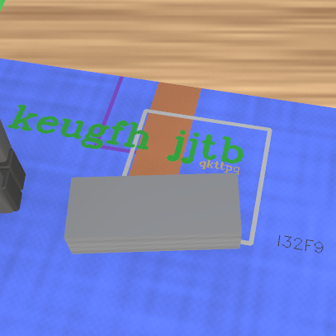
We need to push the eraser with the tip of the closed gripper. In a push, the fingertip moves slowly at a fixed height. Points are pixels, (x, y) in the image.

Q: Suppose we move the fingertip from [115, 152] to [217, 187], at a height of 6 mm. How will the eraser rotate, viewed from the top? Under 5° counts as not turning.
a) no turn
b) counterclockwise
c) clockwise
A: c
